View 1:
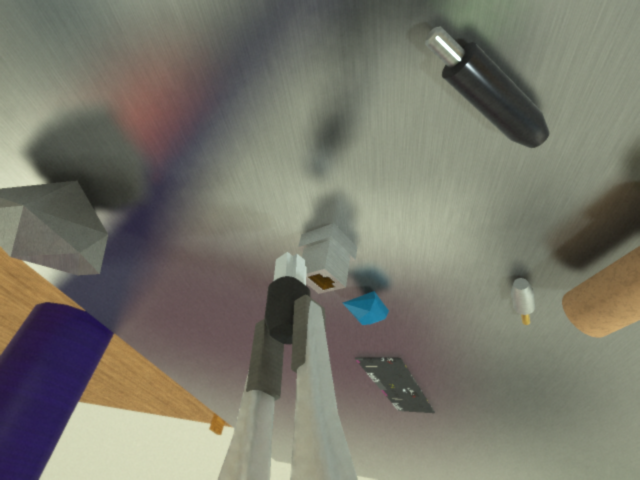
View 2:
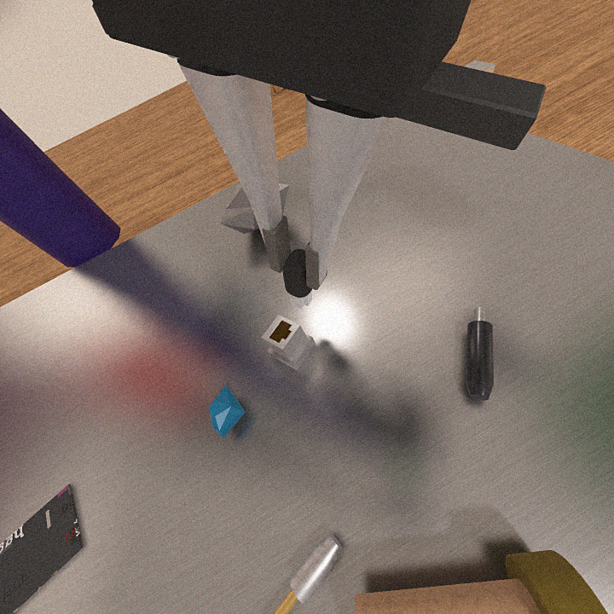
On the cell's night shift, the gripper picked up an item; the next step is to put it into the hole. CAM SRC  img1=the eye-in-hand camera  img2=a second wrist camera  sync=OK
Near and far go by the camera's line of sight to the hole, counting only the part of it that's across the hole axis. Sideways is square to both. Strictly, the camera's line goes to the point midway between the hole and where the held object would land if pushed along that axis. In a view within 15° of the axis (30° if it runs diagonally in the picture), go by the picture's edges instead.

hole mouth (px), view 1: [321, 281]
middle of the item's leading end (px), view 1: [291, 262]
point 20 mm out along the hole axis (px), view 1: [313, 322]
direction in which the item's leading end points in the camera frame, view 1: [-0.01, -0.64, 0.77]
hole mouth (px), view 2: [280, 331]
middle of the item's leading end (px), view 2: [301, 299]
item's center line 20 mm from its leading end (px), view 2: [300, 278]
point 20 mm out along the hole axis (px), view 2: [266, 311]
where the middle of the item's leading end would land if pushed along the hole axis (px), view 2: [303, 302]
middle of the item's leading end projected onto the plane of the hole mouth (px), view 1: [293, 256]

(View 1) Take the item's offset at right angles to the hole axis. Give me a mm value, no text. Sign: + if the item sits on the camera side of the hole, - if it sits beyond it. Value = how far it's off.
15.7

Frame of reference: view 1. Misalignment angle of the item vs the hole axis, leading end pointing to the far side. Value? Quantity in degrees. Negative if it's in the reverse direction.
13.3

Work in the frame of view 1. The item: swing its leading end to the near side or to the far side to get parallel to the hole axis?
near side

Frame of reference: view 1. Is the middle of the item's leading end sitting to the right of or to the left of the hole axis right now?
left

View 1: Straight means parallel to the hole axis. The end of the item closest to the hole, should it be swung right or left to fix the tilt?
It should be swung right.

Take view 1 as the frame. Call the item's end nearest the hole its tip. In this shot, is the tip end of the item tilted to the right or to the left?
It's tilted to the left.

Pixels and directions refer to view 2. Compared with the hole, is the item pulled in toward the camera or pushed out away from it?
Pushed out
